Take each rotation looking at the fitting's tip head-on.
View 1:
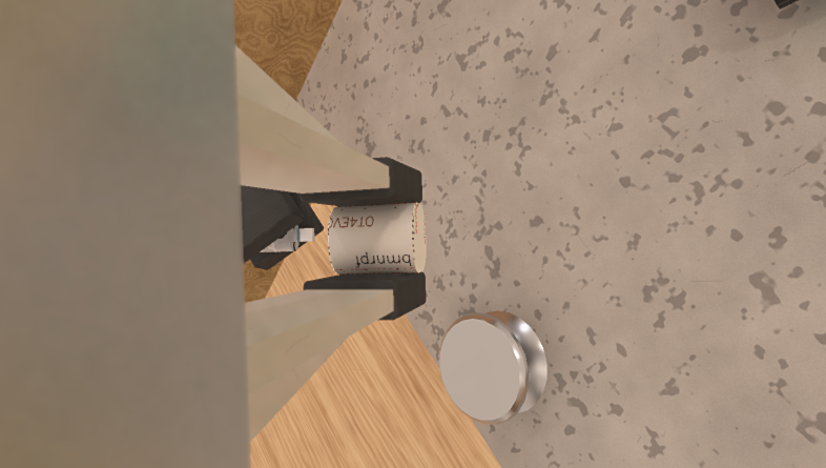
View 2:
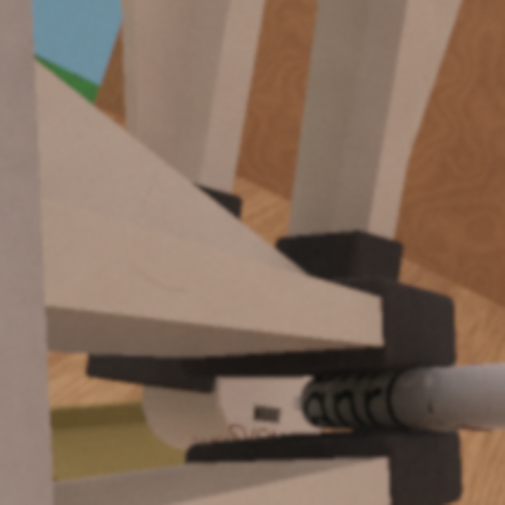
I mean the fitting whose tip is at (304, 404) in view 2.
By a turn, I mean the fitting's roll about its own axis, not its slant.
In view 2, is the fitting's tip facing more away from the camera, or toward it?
away

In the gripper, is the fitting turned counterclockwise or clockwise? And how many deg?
counterclockwise, 9 deg

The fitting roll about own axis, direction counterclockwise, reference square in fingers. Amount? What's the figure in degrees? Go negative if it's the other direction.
9
